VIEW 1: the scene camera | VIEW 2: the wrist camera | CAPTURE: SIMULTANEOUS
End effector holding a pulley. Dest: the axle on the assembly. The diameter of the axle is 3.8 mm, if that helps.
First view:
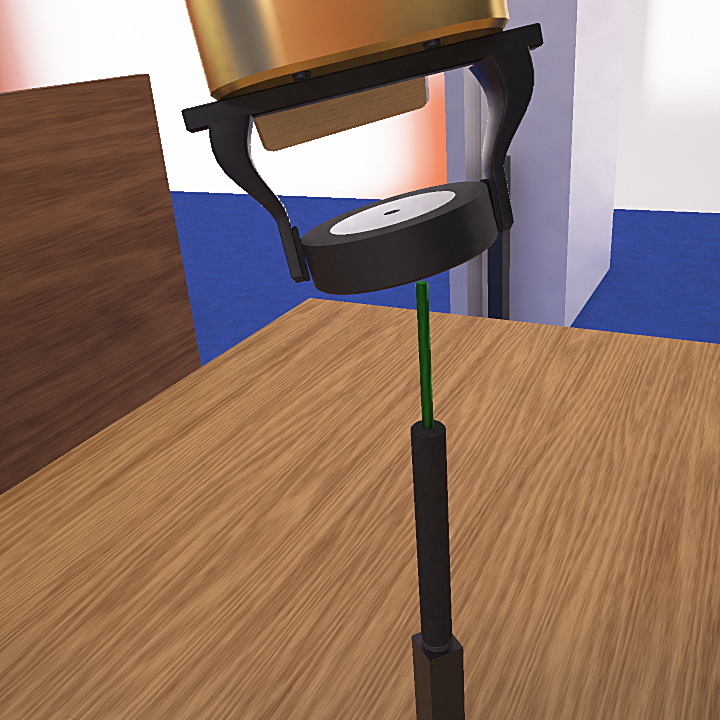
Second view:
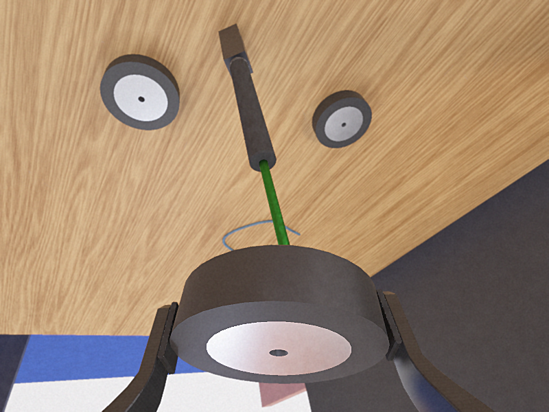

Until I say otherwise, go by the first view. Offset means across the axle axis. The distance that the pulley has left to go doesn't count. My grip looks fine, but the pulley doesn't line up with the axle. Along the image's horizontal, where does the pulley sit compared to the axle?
To the left of it.

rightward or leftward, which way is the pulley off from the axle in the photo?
leftward

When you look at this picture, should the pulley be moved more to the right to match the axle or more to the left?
right

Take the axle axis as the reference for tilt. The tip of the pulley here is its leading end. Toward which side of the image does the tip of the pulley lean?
Right

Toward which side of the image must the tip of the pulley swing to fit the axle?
Left

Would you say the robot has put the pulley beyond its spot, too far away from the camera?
No

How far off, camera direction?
4 mm too close to the camera.

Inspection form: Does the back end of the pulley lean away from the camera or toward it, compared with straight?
The back end leans 3° away from the camera.

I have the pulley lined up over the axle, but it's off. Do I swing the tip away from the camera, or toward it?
Away from the camera.

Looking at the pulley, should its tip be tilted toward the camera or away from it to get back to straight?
away
